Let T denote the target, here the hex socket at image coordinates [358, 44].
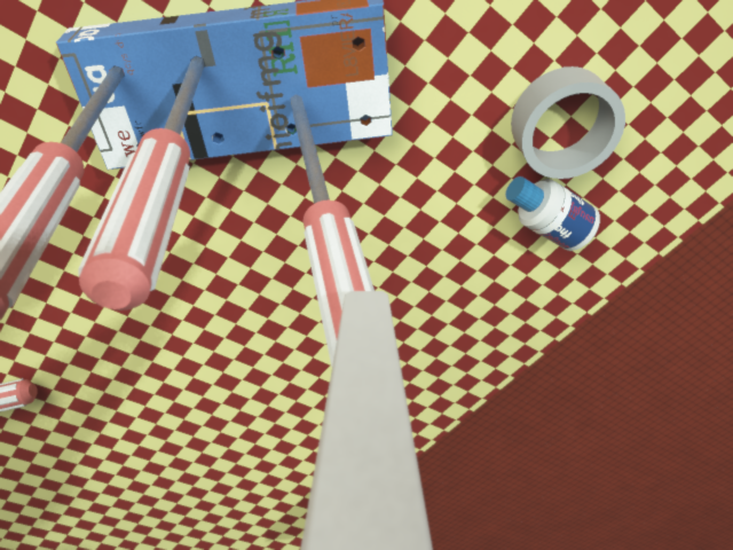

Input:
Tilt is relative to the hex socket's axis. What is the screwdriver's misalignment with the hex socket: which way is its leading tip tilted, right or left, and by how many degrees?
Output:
Left, 6 degrees
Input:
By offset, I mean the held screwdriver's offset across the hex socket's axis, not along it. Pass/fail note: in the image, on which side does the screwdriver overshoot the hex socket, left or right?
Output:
Left
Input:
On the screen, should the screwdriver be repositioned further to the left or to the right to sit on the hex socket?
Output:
It should be repositioned further to the right.
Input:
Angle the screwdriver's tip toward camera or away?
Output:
away
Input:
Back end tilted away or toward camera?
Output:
away
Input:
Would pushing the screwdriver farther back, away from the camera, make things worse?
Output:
Yes
